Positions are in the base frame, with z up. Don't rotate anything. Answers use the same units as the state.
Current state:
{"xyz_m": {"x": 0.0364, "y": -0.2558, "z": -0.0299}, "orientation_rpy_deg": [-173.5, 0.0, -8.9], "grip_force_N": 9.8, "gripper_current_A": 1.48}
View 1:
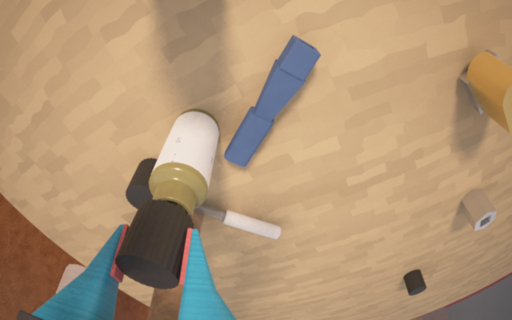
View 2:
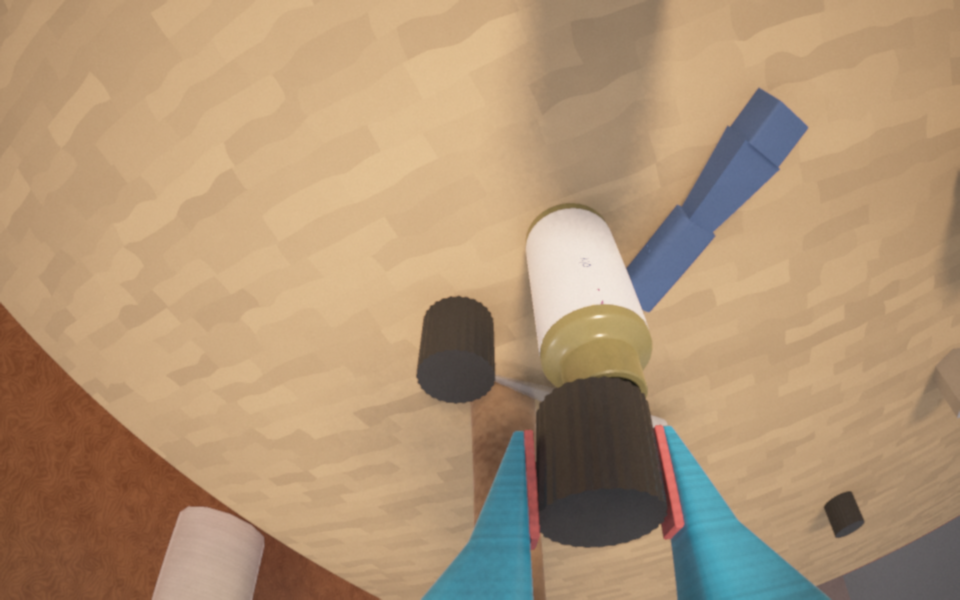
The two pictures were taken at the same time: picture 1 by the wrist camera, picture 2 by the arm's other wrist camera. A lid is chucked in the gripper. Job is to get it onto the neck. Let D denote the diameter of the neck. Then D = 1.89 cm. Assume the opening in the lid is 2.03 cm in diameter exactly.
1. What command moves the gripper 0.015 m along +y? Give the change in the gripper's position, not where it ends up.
{"x": 0.0000, "y": 0.0150, "z": 0.0000}
